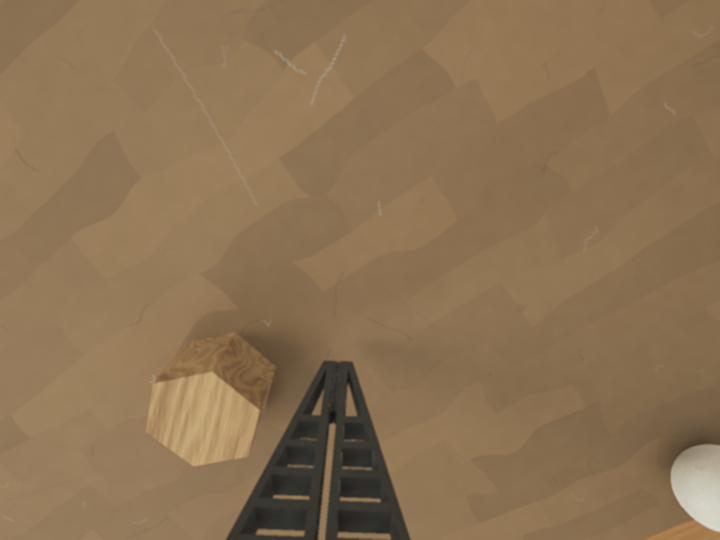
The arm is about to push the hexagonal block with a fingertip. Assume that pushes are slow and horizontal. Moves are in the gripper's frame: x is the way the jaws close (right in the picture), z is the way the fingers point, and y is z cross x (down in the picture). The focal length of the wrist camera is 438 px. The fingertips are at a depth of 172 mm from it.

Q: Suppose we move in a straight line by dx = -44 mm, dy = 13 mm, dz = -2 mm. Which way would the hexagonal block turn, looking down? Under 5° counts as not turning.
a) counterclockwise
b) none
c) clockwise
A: b

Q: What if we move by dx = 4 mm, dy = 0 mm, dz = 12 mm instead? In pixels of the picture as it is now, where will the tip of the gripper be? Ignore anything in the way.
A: (349, 346)
